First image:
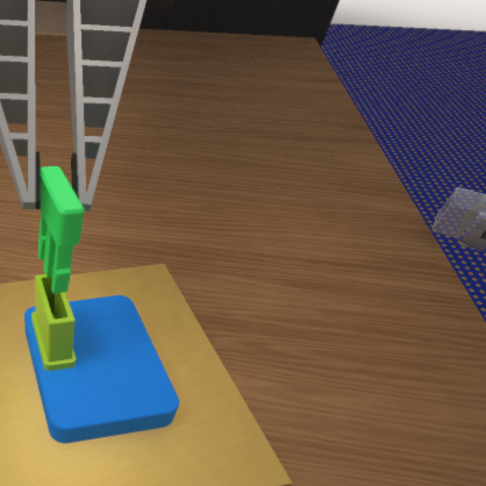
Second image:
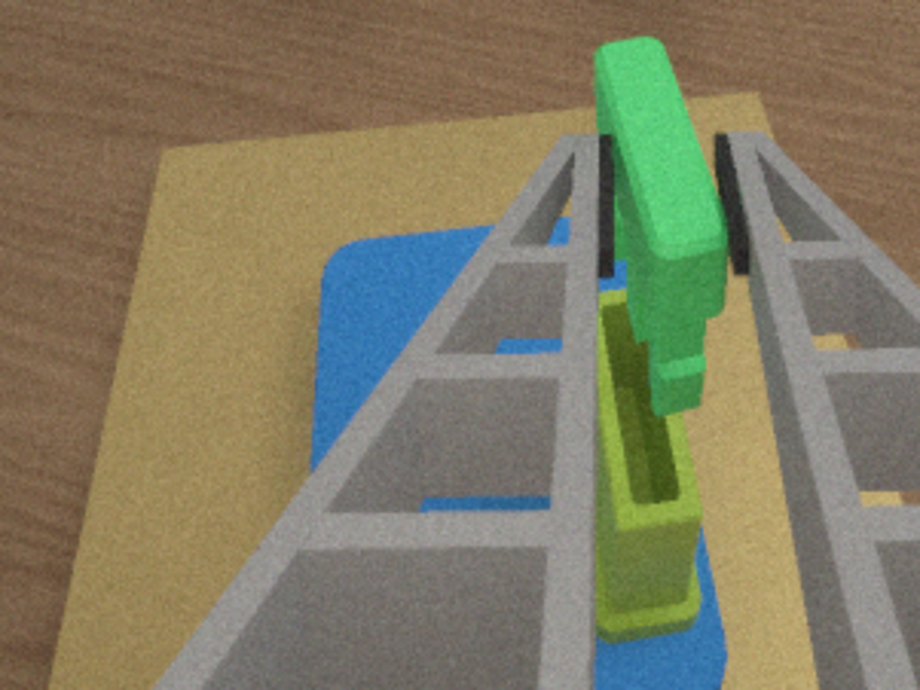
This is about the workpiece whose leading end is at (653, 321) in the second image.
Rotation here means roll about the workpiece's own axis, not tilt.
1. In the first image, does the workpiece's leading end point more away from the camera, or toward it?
away
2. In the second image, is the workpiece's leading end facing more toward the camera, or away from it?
away
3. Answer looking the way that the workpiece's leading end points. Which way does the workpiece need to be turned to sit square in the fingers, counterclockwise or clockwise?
clockwise
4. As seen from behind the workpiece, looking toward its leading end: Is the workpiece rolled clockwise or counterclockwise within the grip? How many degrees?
counterclockwise, 12°
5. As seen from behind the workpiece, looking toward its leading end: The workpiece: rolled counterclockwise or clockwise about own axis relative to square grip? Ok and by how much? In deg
counterclockwise, 12°
